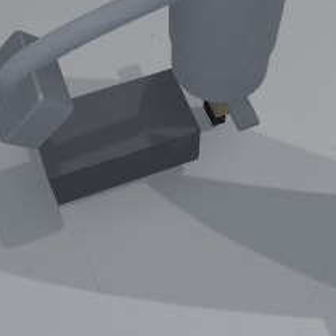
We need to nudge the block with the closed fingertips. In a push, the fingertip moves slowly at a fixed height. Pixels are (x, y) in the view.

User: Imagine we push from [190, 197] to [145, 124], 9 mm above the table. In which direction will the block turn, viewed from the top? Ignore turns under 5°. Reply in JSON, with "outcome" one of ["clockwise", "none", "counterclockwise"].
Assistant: {"outcome": "counterclockwise"}
